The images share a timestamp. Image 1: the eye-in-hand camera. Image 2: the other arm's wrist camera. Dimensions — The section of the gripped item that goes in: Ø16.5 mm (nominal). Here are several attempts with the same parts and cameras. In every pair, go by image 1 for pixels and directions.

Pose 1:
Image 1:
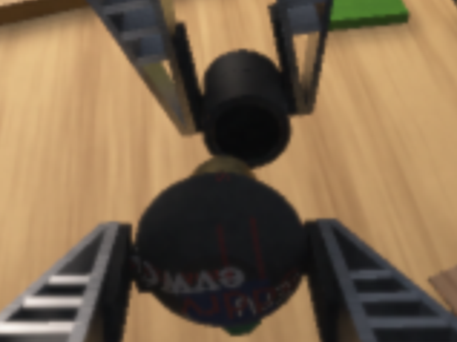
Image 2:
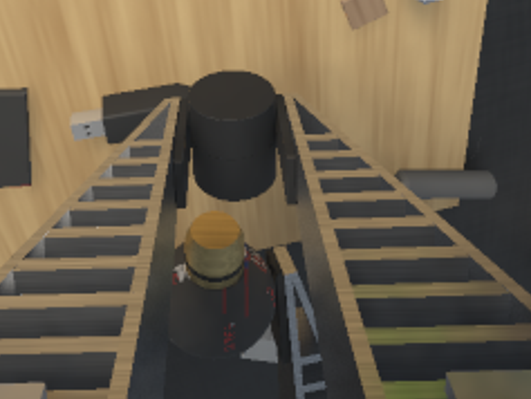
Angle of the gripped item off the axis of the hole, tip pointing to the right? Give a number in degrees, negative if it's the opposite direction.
3
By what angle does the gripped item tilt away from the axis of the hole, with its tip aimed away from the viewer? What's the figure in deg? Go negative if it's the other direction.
0
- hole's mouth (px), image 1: [246, 134]
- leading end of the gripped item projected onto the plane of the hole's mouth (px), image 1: [221, 134]

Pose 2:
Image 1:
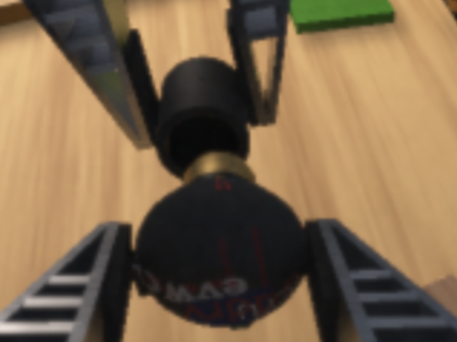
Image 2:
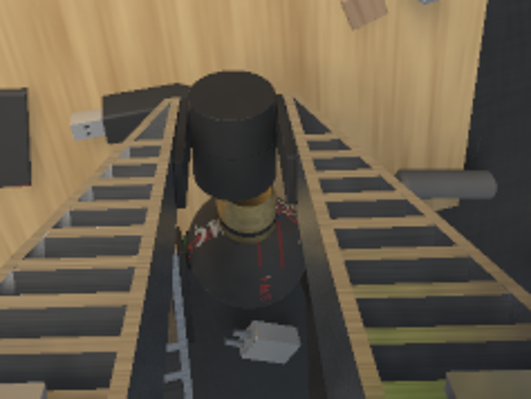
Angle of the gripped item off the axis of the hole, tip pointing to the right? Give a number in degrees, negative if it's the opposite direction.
0
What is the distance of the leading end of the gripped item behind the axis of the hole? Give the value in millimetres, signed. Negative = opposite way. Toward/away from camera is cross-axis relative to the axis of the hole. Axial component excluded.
1.8
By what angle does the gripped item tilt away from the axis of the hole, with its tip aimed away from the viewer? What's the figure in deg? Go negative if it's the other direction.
-7
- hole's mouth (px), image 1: [203, 147]
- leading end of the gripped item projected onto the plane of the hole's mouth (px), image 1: [218, 153]

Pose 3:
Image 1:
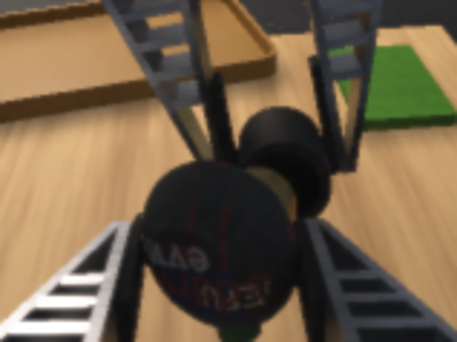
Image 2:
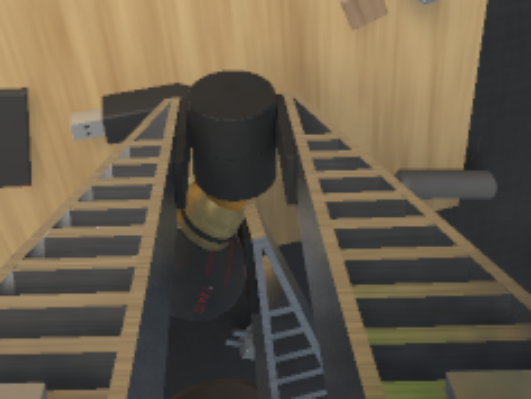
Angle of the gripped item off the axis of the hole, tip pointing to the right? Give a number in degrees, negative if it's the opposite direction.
30
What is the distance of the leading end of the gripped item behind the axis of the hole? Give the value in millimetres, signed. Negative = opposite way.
-0.7
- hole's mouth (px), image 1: [284, 187]
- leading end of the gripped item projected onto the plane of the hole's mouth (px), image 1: [269, 185]
